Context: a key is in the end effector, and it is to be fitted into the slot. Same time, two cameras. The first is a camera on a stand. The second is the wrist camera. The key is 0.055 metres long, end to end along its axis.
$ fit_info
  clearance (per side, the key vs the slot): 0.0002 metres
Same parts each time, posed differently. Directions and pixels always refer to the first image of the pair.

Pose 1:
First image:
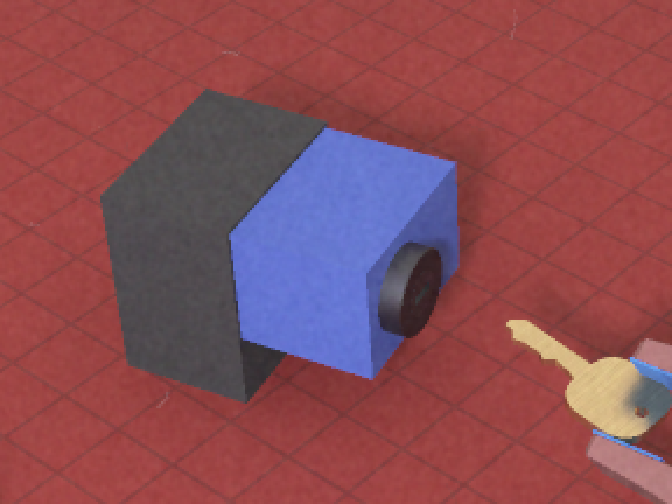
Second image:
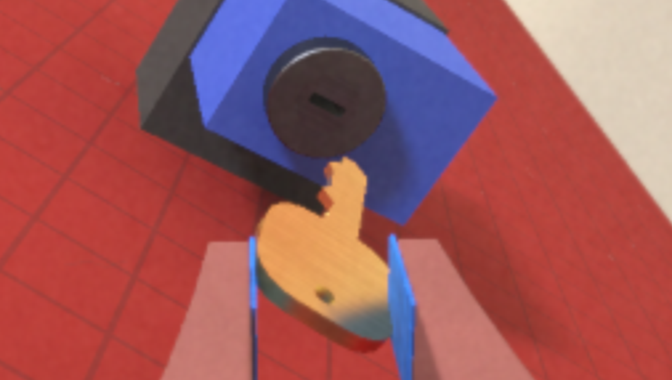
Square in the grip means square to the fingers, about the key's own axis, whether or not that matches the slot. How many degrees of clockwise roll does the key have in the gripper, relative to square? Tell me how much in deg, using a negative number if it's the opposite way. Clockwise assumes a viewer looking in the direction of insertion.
32

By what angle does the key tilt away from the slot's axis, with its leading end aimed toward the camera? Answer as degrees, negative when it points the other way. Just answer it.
-5

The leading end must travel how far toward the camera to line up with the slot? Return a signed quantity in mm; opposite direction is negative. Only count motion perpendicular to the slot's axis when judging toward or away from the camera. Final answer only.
0
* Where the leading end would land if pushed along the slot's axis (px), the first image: (420, 298)
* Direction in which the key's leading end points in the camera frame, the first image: [-0.75, -0.52, 0.40]

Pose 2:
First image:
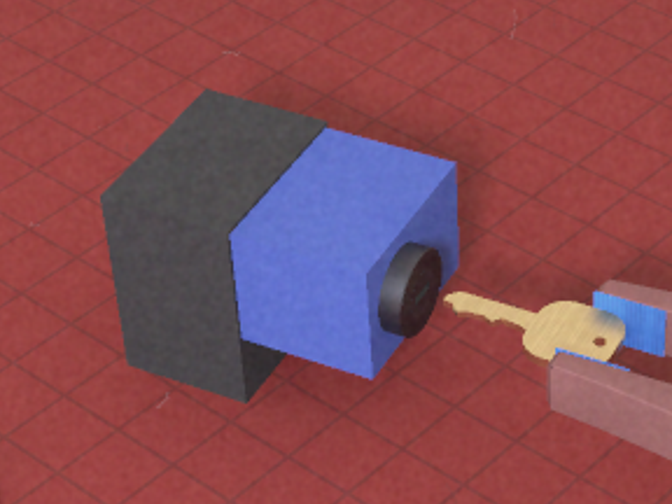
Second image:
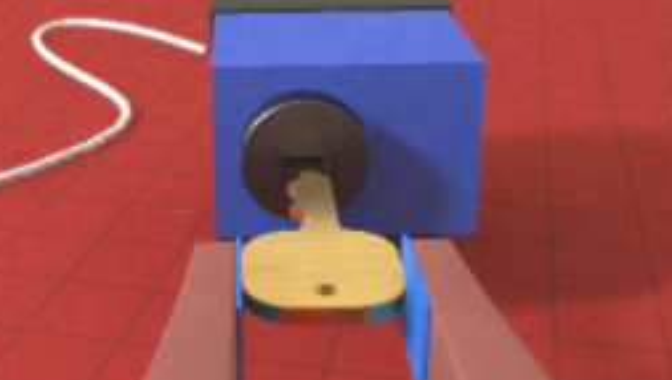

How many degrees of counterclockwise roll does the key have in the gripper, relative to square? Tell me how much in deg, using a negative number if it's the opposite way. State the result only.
0

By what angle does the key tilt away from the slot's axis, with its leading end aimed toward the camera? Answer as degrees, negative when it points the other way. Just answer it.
0

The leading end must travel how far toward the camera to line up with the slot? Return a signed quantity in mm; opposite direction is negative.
0
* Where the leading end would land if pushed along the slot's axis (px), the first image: (421, 293)
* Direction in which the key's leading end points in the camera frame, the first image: [-0.90, -0.27, 0.34]

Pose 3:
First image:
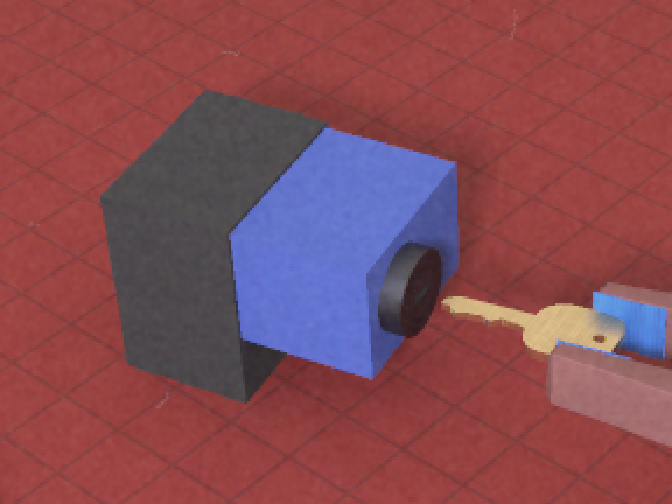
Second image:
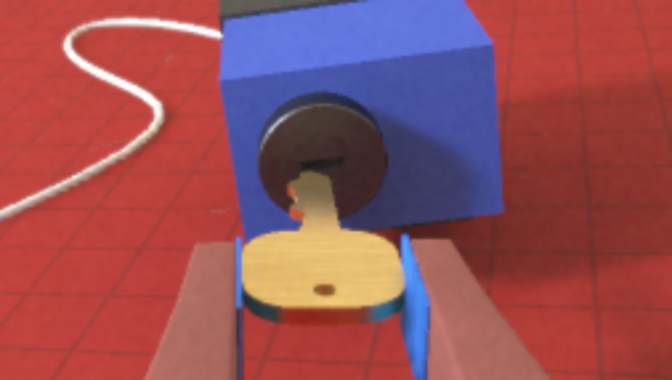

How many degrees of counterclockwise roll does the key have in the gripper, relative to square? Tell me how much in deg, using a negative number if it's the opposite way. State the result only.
0

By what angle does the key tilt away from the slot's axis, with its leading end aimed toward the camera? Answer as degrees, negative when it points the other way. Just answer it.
-1

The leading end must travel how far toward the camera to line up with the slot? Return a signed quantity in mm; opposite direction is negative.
-4
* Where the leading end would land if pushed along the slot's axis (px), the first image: (416, 295)
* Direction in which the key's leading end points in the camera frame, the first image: [-0.91, -0.23, 0.35]

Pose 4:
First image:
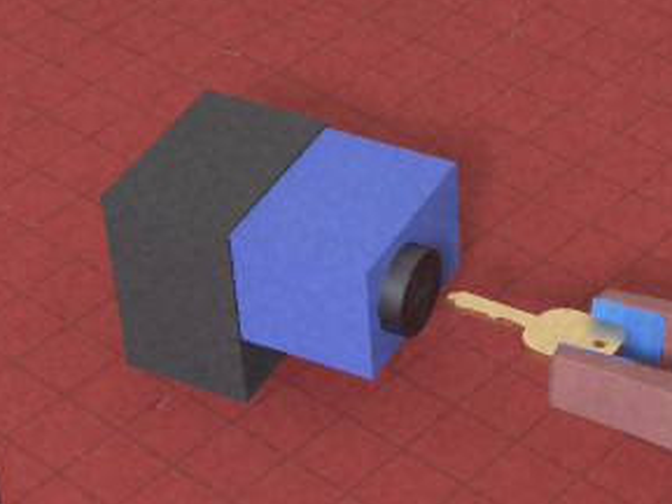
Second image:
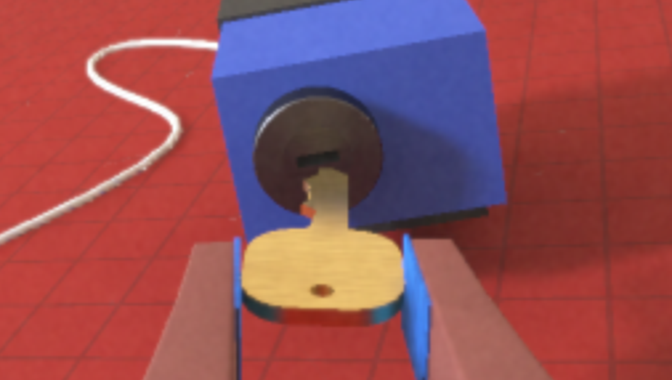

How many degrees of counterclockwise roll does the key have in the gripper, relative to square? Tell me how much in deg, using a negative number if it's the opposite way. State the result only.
0

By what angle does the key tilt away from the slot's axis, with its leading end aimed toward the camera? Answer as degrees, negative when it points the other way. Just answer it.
-2

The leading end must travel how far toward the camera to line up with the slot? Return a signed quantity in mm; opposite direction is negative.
1
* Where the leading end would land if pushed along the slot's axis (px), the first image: (424, 291)
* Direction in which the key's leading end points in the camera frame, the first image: [-0.88, -0.30, 0.37]
